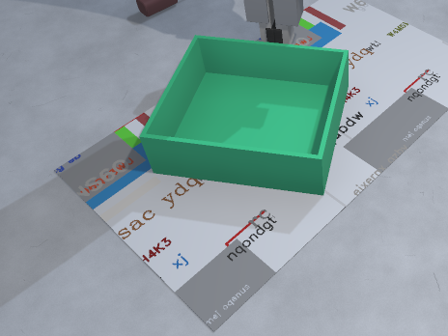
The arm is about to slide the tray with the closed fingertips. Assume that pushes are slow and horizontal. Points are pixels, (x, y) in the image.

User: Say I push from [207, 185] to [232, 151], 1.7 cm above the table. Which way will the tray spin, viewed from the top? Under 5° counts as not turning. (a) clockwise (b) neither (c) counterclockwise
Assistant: b
